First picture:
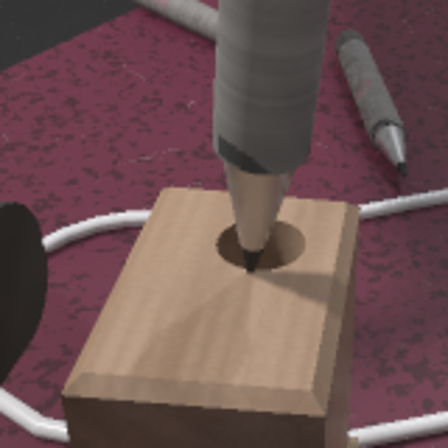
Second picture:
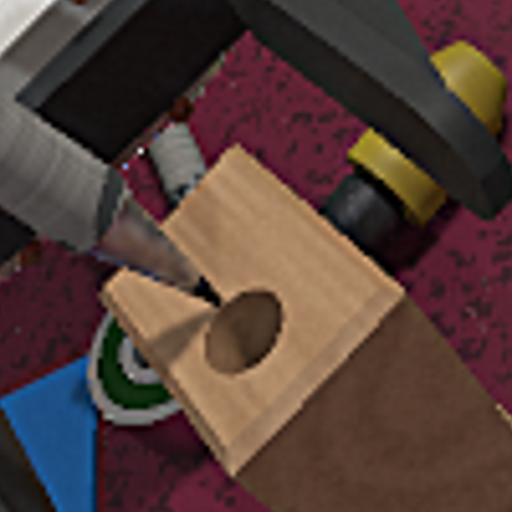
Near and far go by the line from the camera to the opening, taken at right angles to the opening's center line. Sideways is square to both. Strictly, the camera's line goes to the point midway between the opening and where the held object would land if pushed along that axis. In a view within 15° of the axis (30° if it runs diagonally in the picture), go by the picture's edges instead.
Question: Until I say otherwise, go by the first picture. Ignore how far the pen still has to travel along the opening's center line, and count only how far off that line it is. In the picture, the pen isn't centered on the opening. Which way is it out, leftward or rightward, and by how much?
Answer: Leftward, 1.4 mm

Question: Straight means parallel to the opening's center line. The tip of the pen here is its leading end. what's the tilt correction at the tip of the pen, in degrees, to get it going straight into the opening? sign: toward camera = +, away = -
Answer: +10°

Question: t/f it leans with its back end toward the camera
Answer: true

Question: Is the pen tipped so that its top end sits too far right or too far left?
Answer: right

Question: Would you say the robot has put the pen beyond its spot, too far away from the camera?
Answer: No
